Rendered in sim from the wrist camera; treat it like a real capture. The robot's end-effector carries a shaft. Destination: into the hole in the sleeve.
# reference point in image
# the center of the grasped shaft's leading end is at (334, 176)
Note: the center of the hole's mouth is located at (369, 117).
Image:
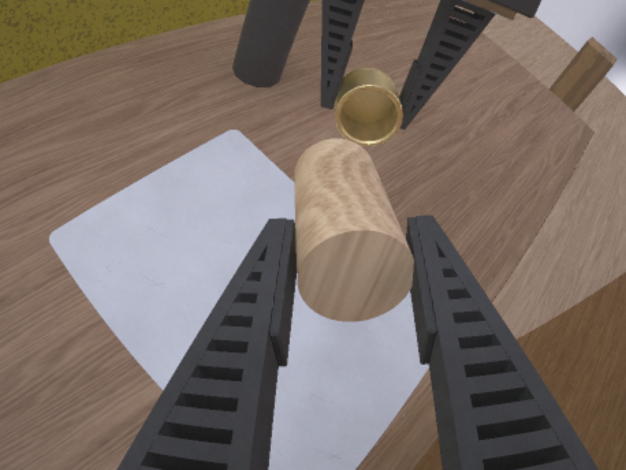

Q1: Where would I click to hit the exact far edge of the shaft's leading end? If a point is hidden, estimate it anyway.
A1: (337, 211)

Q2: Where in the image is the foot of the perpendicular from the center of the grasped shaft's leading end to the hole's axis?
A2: (378, 202)

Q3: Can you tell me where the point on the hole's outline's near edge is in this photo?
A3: (368, 90)

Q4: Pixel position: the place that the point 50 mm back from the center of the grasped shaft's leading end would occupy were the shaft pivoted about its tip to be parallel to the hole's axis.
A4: (330, 295)

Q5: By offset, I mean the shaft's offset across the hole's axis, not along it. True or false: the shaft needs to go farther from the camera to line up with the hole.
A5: True

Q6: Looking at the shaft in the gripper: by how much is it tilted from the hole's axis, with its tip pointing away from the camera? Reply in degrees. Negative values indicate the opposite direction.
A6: +7

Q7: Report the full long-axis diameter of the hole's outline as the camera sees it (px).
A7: 58 px

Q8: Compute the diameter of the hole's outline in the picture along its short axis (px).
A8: 52 px

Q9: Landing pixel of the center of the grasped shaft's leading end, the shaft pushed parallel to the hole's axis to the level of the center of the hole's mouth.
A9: (337, 96)

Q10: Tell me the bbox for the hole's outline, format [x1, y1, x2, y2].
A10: [340, 90, 397, 142]

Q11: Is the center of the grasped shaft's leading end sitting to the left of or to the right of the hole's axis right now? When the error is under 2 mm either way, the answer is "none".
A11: Left

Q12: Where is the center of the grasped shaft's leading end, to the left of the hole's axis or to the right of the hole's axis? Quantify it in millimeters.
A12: Left, 14.0 mm

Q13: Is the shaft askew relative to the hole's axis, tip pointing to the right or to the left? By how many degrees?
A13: Left, 7 degrees
